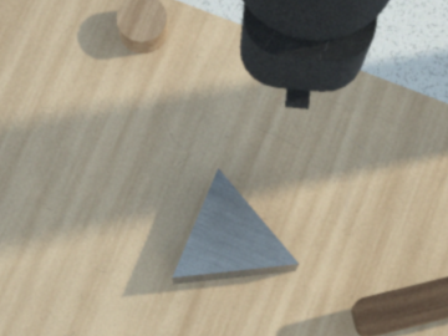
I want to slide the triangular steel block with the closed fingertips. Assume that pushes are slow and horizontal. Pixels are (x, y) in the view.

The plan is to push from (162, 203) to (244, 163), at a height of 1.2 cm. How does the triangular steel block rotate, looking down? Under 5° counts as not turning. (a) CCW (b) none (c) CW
c
